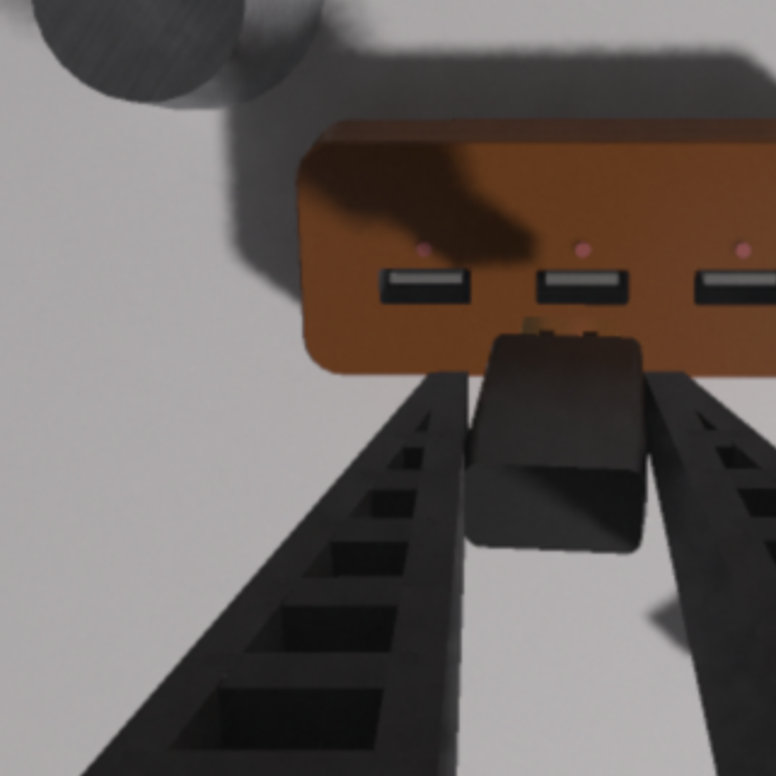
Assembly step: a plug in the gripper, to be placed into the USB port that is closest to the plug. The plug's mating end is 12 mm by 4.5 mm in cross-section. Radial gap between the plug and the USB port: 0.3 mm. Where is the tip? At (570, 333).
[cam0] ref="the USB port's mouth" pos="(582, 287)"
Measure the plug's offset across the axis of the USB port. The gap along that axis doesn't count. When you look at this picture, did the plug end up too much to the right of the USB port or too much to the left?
left

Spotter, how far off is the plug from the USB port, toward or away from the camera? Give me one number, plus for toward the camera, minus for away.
-2 mm

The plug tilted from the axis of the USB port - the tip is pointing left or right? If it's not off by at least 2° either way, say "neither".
right

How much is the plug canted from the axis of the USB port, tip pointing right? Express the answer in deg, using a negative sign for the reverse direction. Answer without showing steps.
4
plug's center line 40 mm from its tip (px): (555, 481)
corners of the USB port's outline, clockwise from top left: (535, 269), (629, 269), (629, 305), (535, 305)
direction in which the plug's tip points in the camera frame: [0.10, -0.24, 0.97]
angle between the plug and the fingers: 5°
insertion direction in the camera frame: [0.04, -0.24, 0.97]
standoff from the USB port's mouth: 11 mm
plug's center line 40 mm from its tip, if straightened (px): (584, 483)
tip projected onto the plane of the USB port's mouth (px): (567, 304)
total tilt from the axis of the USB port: 4°
